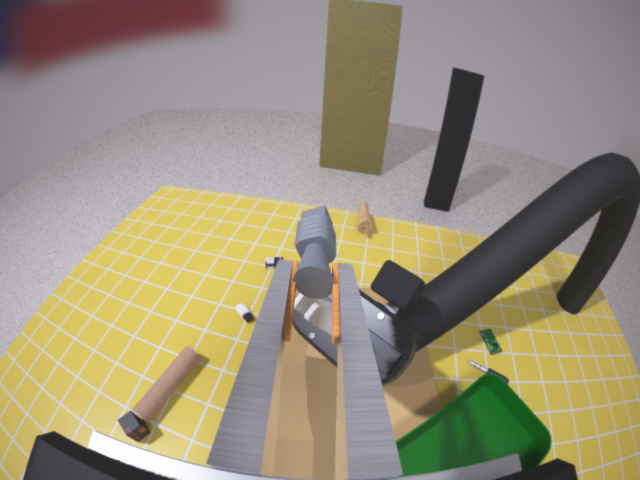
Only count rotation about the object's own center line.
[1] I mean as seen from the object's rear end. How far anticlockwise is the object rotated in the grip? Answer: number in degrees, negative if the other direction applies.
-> 23
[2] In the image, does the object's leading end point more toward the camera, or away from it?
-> away
